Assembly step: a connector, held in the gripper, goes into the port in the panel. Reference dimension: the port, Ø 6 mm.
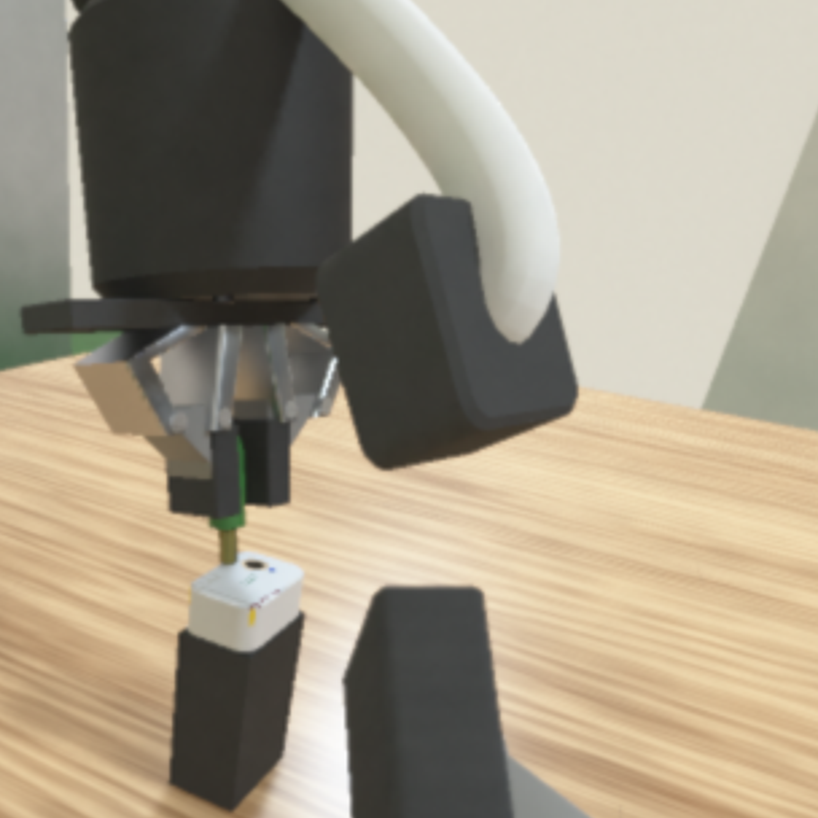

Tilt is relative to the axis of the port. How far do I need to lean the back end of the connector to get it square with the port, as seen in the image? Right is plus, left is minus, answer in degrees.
8°
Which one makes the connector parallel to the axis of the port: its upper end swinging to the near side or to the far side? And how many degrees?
Unclear from this view: somewhere between 28° to the near side and 7° to the far side. A closer look or another angle would help.
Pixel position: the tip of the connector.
(229, 563)
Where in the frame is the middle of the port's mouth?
(254, 564)
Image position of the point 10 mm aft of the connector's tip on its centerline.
(227, 529)
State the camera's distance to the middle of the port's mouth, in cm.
25.0 cm
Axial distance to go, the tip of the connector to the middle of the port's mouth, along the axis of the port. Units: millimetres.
0.6 mm
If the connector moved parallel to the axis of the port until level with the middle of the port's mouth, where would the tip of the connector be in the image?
(228, 565)
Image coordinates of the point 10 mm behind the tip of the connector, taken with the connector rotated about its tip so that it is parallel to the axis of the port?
(232, 531)
